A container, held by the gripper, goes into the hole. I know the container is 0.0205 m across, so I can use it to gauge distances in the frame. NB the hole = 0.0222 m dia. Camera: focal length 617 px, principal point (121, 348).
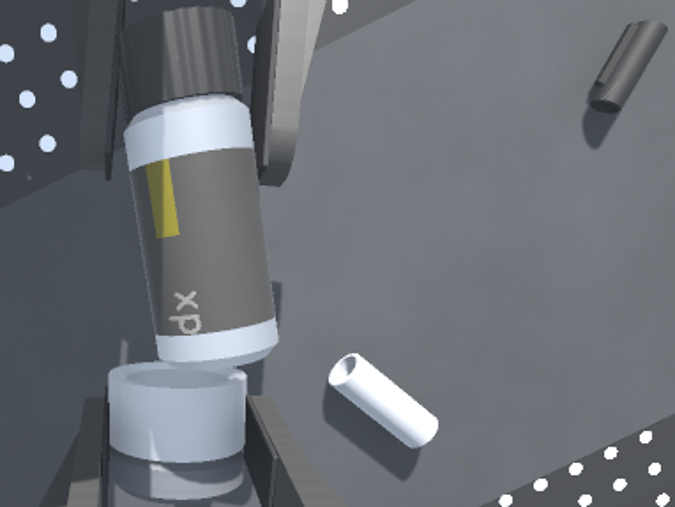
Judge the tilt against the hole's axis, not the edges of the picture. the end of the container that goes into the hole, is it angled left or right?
right
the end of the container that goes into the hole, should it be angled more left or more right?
left
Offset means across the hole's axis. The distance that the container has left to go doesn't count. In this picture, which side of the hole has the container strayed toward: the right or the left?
It has strayed toward the right.
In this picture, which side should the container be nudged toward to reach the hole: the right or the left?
It should be nudged toward the left.
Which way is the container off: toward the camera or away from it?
Toward the camera, 22.9 mm.
